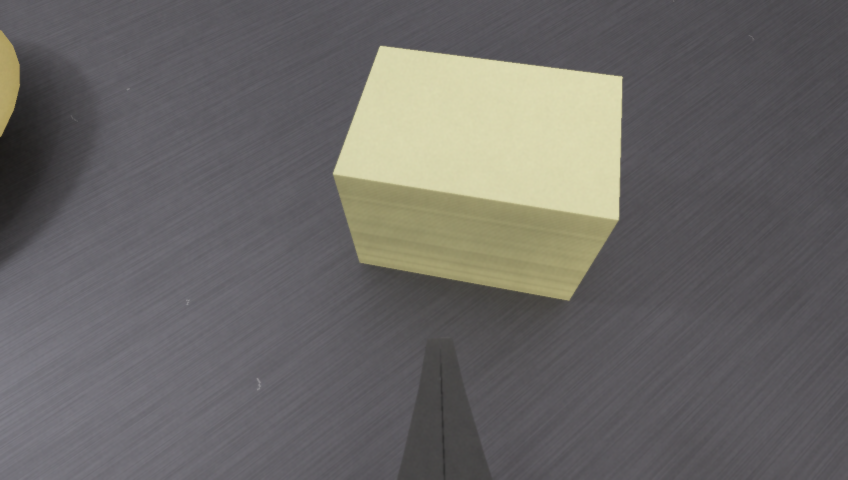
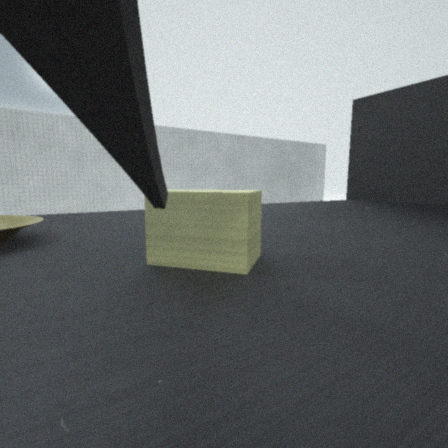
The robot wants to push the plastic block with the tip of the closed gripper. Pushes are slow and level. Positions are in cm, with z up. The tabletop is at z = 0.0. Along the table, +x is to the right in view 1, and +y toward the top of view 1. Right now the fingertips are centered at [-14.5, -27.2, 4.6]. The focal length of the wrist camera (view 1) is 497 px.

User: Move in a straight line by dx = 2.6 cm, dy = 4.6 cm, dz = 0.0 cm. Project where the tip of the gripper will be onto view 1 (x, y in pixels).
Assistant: [537, 175]

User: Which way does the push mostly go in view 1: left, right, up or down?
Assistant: up

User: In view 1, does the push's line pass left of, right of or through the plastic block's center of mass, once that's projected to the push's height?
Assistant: Right of it

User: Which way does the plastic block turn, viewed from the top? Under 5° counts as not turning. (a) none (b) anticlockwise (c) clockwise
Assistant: b
